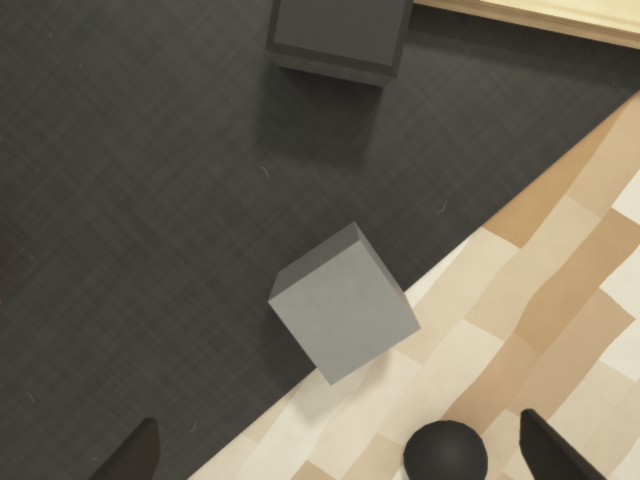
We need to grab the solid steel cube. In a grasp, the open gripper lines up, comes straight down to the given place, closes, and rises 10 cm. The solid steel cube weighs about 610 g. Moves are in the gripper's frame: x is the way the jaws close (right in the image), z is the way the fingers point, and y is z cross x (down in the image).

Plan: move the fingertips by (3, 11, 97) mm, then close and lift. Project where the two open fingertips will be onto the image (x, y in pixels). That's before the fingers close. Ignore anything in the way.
(246, 323) and (439, 318)

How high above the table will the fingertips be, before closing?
37 mm

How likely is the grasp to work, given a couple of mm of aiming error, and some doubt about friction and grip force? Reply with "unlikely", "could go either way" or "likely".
could go either way
